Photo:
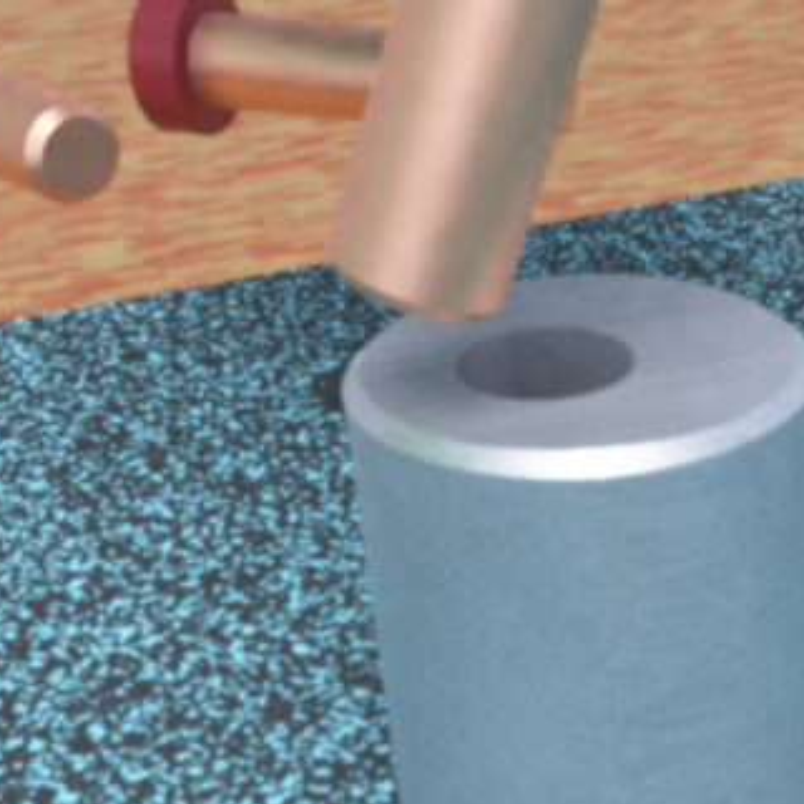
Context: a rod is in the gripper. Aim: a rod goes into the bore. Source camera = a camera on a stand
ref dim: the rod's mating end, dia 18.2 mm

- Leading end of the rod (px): x=411, y=292
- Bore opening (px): x=545, y=363
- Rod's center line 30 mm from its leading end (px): x=496, y=12
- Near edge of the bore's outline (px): x=551, y=400
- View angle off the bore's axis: 66°
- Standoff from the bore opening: 12.9 mm
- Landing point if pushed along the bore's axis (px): x=425, y=407
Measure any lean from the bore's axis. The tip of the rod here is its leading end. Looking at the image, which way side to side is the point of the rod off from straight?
Left
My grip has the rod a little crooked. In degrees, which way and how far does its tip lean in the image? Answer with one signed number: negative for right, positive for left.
22°
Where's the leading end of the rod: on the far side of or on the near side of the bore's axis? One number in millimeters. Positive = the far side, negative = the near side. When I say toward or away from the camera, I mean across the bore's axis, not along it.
-9.1
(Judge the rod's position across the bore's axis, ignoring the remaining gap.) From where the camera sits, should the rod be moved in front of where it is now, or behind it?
behind
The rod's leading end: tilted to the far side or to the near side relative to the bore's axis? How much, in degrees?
Near side, 4°
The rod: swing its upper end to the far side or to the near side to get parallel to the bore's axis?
Near side
